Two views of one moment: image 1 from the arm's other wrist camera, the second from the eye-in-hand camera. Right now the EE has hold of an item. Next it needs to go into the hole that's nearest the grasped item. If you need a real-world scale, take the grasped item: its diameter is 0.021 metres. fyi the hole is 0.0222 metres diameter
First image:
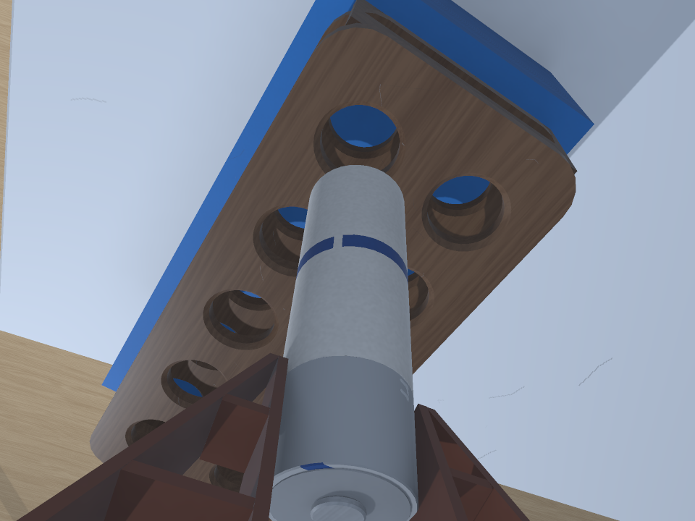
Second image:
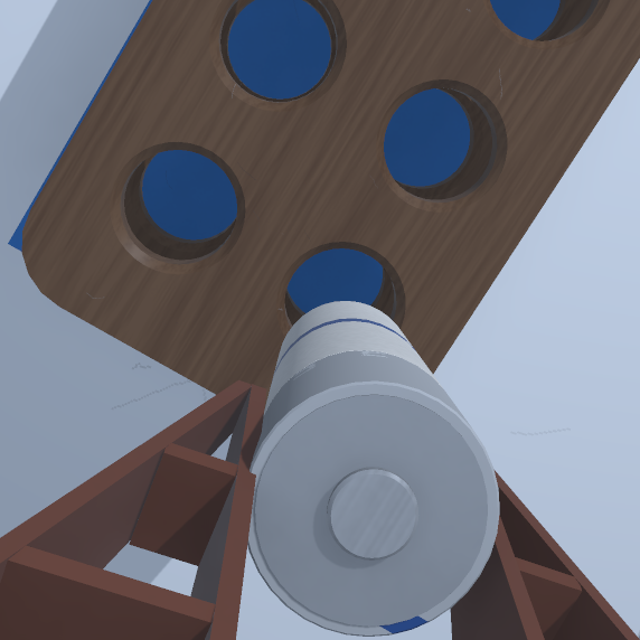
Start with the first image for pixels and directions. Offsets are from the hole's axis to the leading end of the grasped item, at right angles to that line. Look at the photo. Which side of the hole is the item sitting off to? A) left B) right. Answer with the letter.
B
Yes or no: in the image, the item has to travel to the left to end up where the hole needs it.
Yes
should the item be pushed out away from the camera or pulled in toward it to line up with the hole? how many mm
pushed out away from the camera, 1 mm
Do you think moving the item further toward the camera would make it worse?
Yes
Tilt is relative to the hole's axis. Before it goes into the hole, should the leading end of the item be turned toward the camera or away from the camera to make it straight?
away
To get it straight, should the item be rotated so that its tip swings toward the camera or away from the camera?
Away from the camera
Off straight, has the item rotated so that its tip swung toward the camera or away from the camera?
Toward the camera
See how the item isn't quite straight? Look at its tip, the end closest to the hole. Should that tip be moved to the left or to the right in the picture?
Right
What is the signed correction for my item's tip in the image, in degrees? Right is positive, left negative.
2.7°
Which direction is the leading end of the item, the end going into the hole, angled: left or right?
left
